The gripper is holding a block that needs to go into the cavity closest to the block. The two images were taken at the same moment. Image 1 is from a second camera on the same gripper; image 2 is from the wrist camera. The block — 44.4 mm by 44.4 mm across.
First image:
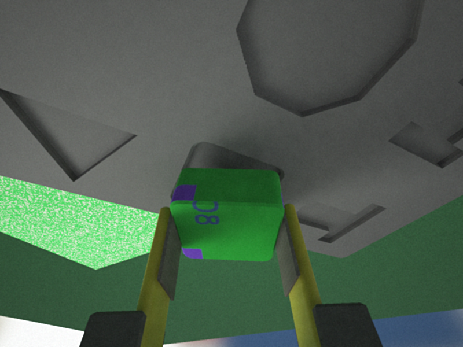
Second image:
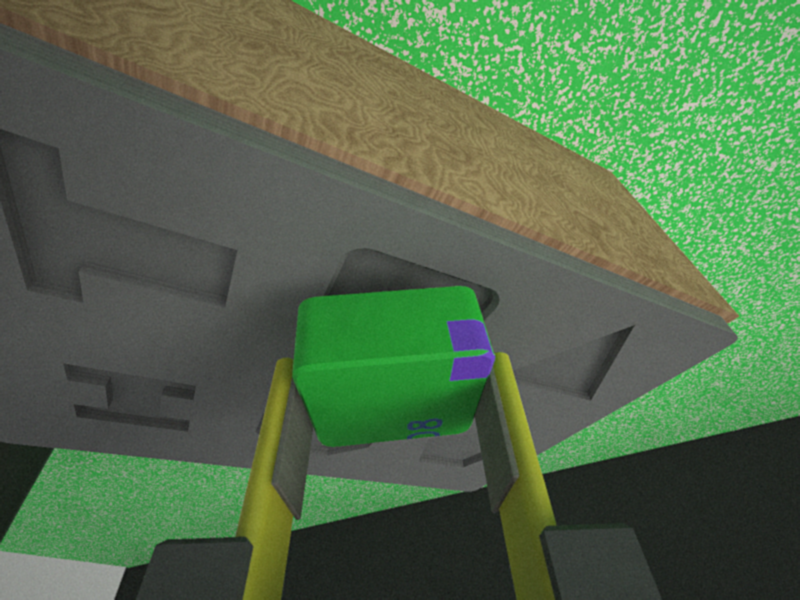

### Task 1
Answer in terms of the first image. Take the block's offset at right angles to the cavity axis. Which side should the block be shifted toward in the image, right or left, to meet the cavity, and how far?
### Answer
Left, 2.5 mm
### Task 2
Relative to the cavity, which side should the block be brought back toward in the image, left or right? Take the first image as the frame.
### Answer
Left
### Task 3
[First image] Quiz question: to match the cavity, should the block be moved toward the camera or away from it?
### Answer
Toward it
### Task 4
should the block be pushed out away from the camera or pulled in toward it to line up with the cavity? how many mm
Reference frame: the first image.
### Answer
pulled in toward the camera, 1.7 mm
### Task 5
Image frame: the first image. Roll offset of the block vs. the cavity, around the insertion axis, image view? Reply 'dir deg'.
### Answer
ccw 26
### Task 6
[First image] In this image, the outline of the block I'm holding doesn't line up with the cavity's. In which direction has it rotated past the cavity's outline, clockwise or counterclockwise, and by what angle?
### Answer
Counterclockwise, 26°.
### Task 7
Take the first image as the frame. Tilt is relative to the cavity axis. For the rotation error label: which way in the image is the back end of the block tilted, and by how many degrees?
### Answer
Left, 3°
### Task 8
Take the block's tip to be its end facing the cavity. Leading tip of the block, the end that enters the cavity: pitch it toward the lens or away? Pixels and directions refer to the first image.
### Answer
Toward the lens
